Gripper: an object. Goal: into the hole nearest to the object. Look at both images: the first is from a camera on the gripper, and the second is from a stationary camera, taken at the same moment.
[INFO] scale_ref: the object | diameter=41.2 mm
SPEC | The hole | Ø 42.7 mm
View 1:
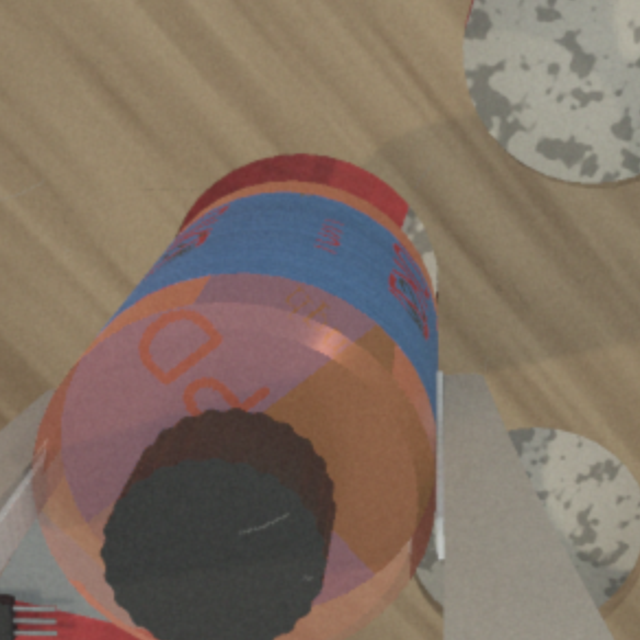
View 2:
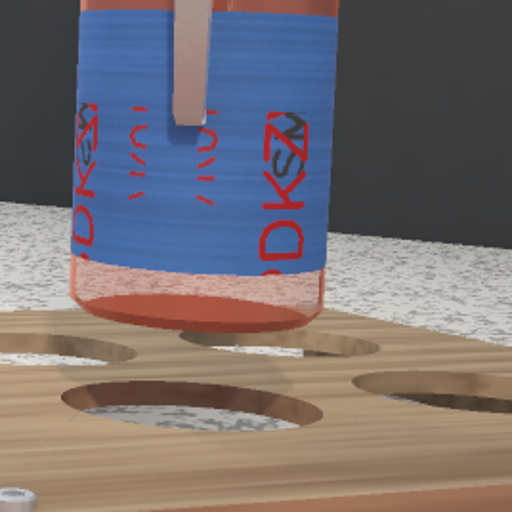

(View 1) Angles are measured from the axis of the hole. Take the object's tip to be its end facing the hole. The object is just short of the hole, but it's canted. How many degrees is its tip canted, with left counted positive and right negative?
-2°

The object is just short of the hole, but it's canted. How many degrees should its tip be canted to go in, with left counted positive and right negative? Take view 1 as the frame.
+2°
